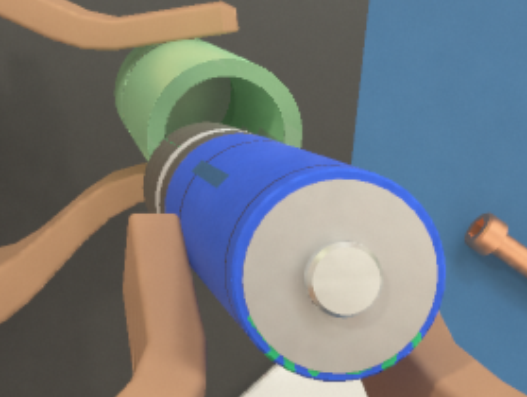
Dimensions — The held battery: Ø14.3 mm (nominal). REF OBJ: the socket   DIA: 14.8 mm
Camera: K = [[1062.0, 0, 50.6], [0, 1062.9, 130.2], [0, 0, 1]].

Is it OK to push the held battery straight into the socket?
Not yet. Tilt the held battery's tail end 5 degrees toward the bottom of the picture, pivoting on its tip. Shift the held battery 4 mm right and 4 mm toward the top of the picture. Then guide it straight in.
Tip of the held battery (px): (205, 185)
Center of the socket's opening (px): (224, 136)
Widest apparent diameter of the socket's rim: 122 px
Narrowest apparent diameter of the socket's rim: 117 px
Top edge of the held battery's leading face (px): (206, 122)
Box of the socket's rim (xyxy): [164, 76, 284, 195]
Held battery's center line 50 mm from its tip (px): (340, 276)
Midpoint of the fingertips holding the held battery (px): (251, 243)
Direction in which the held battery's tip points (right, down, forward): [-0.03, -0.07, 1.00]
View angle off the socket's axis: 15 degrees

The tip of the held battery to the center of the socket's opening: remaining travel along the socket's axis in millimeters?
Unclear when looking along the axis: probably 6 to 20 mm. A side view would help.
